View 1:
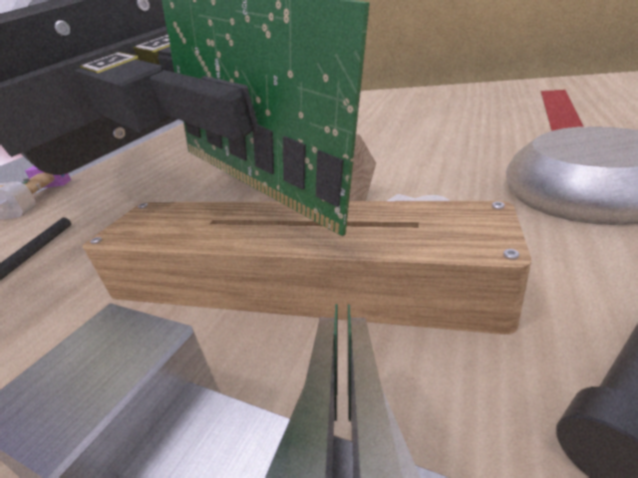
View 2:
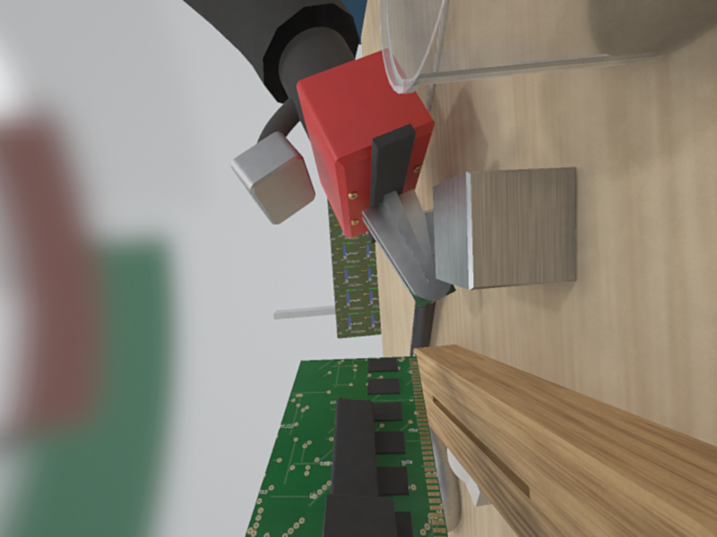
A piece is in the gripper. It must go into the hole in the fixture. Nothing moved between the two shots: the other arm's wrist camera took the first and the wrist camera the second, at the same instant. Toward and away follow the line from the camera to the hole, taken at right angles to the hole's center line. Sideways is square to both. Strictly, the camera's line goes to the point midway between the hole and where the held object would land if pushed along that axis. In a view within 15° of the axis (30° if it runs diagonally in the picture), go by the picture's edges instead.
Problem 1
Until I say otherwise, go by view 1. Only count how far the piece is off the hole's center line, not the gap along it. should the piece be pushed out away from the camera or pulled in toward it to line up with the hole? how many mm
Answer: pushed out away from the camera, 2.1 mm
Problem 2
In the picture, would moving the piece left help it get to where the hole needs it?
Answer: No
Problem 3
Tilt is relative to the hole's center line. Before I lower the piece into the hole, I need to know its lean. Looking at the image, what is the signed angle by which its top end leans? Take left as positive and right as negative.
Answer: -9°
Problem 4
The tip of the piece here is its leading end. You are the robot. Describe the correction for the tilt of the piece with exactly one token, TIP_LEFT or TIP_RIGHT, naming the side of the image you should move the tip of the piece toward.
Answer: TIP_RIGHT
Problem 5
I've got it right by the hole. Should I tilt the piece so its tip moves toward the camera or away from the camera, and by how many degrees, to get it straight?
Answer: Tip toward the camera, 6°
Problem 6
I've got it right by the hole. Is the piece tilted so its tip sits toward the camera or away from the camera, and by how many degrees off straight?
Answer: Tip away from the camera, 6°
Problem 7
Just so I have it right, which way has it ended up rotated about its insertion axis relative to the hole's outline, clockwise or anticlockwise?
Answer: Clockwise
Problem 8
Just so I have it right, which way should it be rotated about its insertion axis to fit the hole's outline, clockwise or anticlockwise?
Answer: Anticlockwise
